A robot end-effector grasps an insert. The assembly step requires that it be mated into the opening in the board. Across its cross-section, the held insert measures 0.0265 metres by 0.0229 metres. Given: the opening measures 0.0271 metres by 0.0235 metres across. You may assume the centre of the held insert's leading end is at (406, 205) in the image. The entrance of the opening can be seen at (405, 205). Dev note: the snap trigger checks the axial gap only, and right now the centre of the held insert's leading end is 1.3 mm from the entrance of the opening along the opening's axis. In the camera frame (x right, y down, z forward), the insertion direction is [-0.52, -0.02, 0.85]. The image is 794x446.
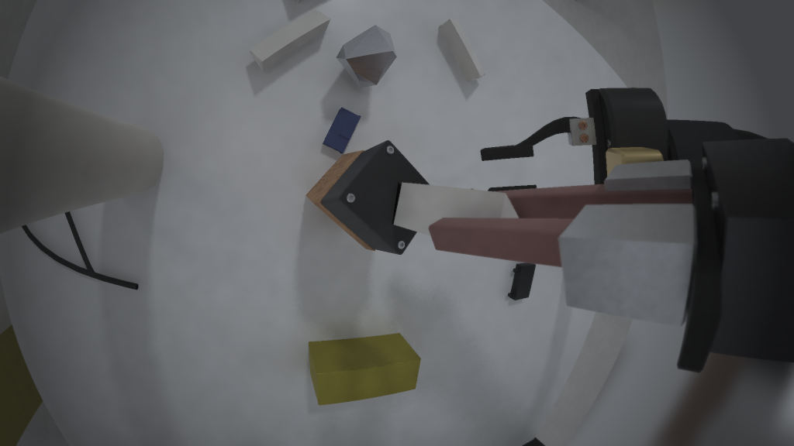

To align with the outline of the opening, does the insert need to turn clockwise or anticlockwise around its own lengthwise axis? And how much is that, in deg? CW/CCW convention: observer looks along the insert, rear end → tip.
clockwise, 2°
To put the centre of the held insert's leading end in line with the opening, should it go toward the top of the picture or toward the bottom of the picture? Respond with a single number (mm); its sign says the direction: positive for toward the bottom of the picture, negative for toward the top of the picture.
0
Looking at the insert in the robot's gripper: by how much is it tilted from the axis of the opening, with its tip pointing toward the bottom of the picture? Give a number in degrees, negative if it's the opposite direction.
-9
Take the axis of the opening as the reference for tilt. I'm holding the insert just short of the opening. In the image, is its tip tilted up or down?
Up
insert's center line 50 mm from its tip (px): (464, 217)
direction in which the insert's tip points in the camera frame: [-0.56, -0.17, 0.81]
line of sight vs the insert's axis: 37°
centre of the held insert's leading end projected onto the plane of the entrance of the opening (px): (405, 205)
